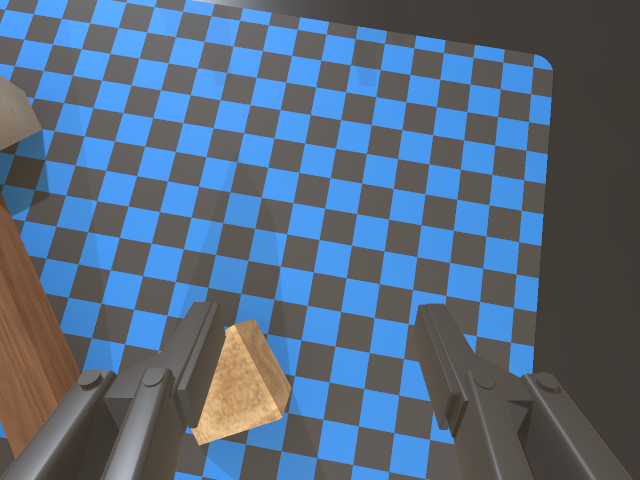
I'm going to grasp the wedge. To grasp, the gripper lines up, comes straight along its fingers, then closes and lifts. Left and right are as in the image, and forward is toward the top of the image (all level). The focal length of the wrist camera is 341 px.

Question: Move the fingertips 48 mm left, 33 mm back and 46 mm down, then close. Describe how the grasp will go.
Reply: A finger hits the wedge on the way in.

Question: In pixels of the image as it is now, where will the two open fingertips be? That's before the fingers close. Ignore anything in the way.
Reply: (141, 388) and (282, 389)

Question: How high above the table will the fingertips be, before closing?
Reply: 20 mm
